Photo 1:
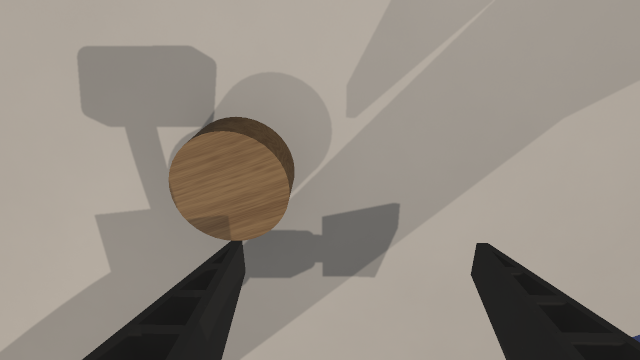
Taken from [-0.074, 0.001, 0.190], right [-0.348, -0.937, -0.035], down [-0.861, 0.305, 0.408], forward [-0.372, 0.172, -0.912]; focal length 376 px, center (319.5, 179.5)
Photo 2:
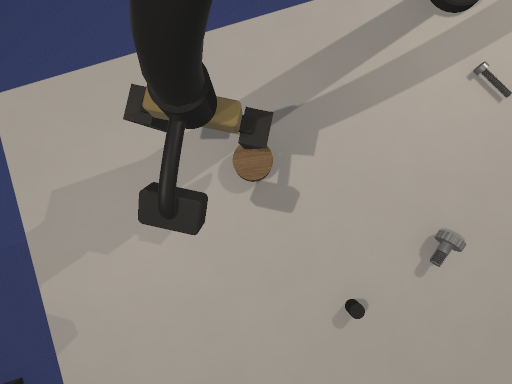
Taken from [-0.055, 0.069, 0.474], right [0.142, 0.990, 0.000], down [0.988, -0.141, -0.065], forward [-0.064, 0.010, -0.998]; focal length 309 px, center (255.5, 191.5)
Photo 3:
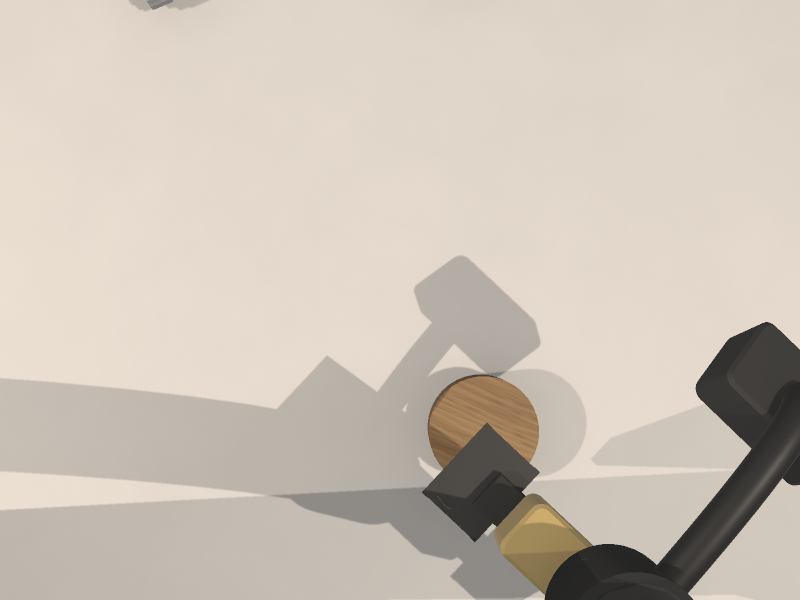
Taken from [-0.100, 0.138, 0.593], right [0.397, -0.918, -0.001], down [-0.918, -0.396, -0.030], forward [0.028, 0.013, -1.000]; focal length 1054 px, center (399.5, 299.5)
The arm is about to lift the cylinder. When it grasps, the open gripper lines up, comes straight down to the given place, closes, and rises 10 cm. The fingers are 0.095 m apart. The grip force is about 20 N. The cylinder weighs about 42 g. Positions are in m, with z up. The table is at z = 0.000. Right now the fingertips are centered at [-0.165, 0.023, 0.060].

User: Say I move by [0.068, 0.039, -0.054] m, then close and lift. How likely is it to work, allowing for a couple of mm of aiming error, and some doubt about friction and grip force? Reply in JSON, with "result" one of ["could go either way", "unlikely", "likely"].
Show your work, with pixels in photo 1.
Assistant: Open fingertips: [138, 106] and [328, 105]
Their height above the table: 0.006 m
Way in: clear.
The fingers overlap it by 0.019 m from their tips.
They only catch its edge, so the first finger pushes it aside.
Answer: {"result": "unlikely"}

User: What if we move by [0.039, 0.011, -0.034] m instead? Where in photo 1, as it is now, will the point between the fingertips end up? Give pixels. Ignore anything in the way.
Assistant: [305, 154]

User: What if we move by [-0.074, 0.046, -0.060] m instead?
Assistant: [320, 311]

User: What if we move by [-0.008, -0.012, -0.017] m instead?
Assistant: [386, 241]

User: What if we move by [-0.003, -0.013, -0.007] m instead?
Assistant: [387, 244]
